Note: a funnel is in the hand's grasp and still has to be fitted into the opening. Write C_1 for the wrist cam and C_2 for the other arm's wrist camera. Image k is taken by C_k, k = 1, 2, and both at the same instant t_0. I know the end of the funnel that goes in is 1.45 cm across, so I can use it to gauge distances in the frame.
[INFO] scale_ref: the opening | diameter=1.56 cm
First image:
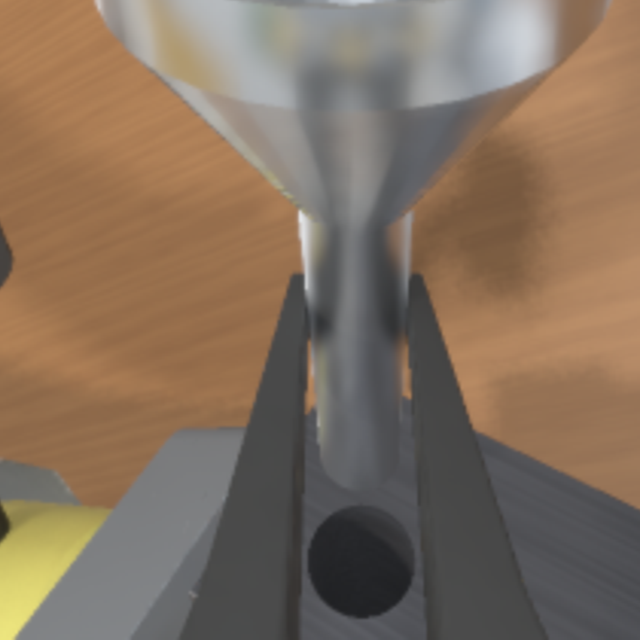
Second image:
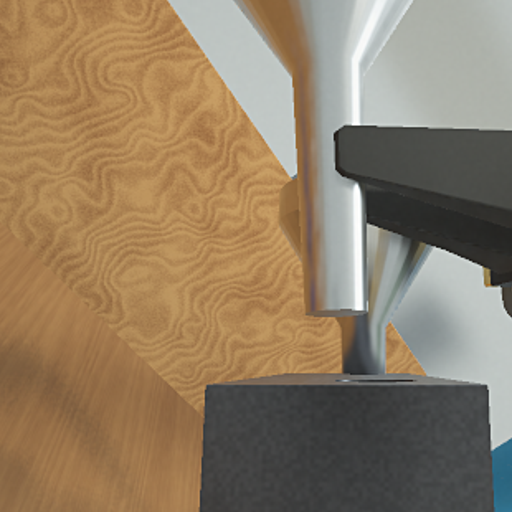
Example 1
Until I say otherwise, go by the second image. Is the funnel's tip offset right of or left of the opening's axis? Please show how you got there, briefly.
Leading end at [336, 313], opening at [375, 380]
Gap along the axis ≈ 12.1 mm
Pushed straight in, it lands at [336, 381]
Its miss has a component of 38.9 px left
Scale that way ≈ 5.49 px/mm
Offset = 38.9 / 5.49 = 7.1 mm
Final answer: Left
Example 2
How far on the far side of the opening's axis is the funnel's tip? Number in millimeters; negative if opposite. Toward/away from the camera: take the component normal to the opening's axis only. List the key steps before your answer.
The second image: leading end at [336, 313], opening at [375, 380]
The first image: leading end at [359, 452], opening at [361, 558]
Let g be the gap along the axis, d the offset away from the second image's camera, and s the offset to the right in the second image
s ≈ -7.1 mm
In the second image it looks 12.0 mm out along the axis: 1.0 g + 0.03 d = 12.0
In the first image it looks 1.2 mm across the axis (right is positive): 0.82 d - 0.58 s = 1.2
Solving: g = 12.1 mm, d = -3.6 mm
Final answer: -3.6
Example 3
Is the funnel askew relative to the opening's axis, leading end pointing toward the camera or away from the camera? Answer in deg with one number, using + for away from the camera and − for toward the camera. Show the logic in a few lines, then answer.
If it were straight, the funnel would be seen about 95° from end-on
It's seen about 97° from end-on
Its tail end leans 97 - 95 = 2° away from the camera, so its leading end points toward the camera
Final answer: -2
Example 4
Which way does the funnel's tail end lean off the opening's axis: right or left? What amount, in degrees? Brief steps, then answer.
Leading end at [336, 313]
50 mm back along its center line: [327, 68]
If it were straight, that would be at [337, 64]
The difference has a component of 10.0 px left
At about 4.94 px/mm, that's 10.0 / 4.94 = 2.0 mm
Its tail end leans asin(2.0 / 50) = 2° that way, so its leading end points right
Final answer: 2° left
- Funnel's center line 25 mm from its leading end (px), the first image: [357, 328]
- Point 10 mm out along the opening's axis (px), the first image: [357, 516]
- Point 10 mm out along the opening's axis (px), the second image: [374, 326]
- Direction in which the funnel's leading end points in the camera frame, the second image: [0.04, 0.98, -0.21]
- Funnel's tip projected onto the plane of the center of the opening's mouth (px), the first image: [364, 503]
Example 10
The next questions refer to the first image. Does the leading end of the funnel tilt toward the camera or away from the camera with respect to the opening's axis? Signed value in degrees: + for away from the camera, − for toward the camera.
-1
